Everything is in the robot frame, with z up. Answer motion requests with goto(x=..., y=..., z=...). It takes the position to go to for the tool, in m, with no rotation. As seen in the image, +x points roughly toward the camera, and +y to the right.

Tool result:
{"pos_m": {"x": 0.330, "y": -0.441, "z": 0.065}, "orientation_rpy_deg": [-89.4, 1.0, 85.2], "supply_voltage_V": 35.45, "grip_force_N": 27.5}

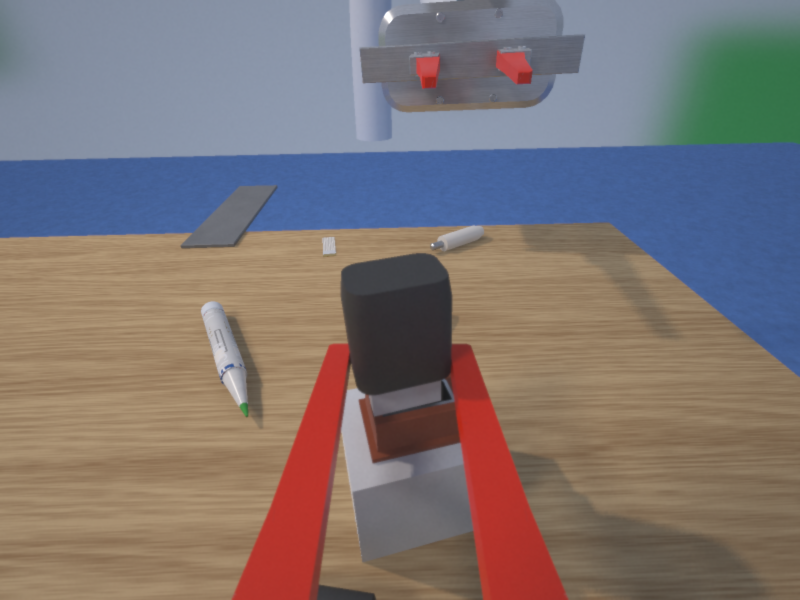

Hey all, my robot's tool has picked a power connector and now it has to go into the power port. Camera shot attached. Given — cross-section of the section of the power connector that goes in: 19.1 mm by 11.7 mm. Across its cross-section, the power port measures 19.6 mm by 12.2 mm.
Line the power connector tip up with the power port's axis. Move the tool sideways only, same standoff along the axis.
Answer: goto(x=0.329, y=-0.438, z=0.065)
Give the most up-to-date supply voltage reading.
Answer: 35.45 V
